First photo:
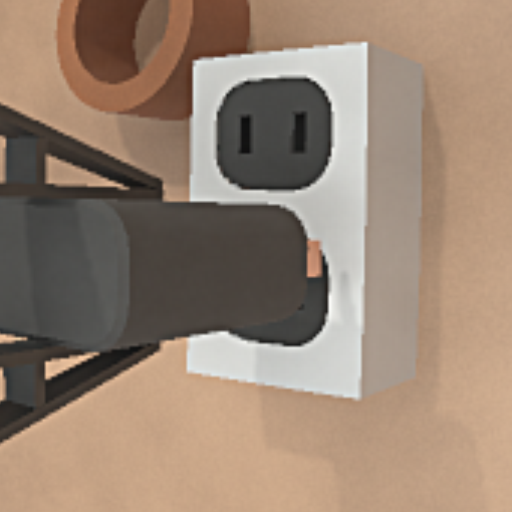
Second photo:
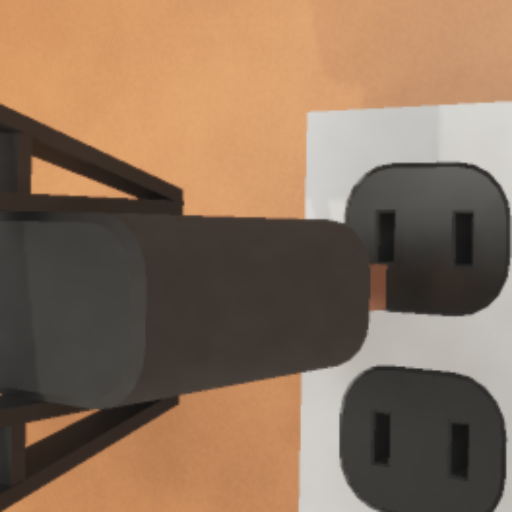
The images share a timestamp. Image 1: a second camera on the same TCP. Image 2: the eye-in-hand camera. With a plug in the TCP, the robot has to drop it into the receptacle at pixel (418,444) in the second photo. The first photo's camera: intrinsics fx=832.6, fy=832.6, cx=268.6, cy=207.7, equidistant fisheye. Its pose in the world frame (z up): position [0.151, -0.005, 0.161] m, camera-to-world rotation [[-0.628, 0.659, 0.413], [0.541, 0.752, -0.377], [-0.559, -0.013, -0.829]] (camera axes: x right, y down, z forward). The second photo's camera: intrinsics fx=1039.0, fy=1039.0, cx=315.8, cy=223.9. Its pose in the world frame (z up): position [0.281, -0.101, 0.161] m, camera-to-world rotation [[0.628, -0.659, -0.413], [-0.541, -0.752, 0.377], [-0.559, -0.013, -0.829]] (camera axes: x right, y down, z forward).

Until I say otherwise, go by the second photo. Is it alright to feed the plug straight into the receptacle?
No. Shift the plug 2.45 cm down in the image and 0.28 cm closer to the camera. Then push it straight in.

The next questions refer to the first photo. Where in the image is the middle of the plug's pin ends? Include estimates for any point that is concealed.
(288, 256)

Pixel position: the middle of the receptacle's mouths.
(271, 133)

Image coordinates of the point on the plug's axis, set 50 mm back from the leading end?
(85, 268)

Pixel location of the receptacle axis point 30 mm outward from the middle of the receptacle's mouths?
(170, 118)

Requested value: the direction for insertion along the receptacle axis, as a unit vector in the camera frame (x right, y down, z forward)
[0.56, 0.01, 0.83]

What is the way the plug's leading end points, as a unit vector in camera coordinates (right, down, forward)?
[0.56, 0.01, 0.83]

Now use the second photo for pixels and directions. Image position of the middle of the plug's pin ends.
(344, 284)

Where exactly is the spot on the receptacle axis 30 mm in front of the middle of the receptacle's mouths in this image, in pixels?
(300, 484)

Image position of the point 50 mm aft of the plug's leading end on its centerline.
(88, 301)

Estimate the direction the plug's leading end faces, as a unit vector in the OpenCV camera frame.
[0.56, 0.01, 0.83]

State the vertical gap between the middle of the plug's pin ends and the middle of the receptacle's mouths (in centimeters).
0.69 cm

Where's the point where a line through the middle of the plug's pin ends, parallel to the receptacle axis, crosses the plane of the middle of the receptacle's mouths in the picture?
(369, 282)

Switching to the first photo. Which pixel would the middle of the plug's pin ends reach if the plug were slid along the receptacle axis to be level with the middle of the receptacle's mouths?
(307, 254)
